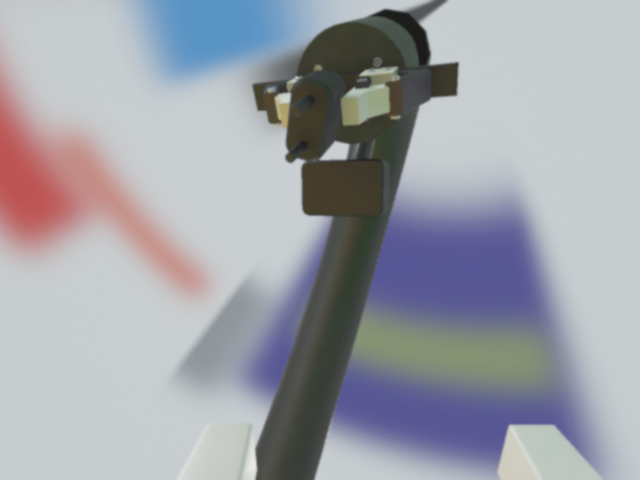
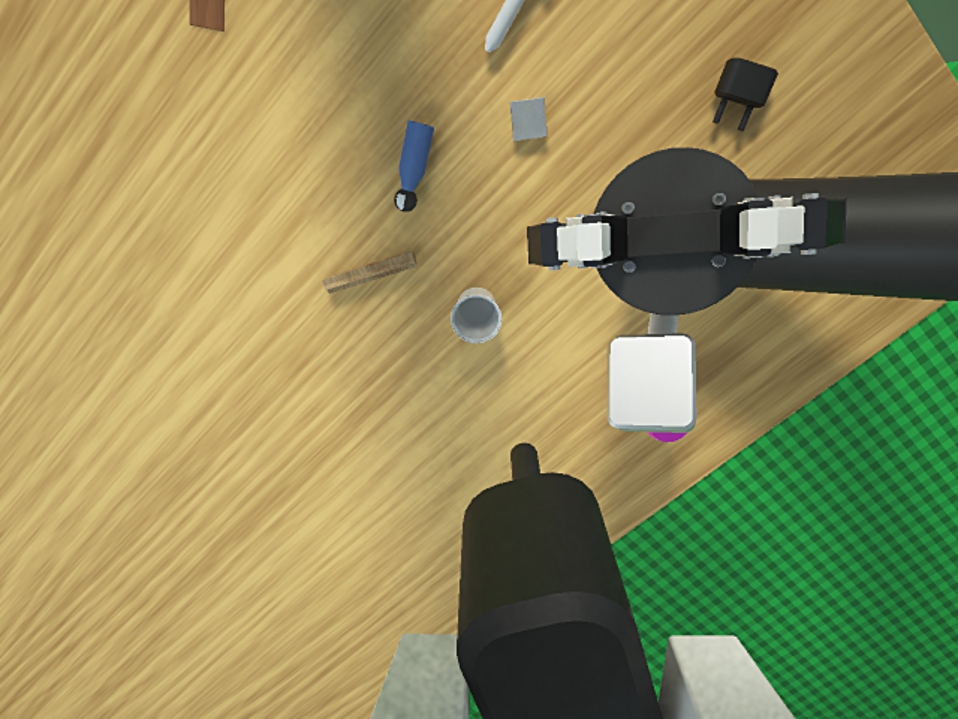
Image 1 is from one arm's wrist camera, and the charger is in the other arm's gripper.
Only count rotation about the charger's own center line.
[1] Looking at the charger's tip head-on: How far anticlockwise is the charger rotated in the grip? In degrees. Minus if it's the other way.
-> -17
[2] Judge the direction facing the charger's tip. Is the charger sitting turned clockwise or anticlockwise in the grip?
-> clockwise
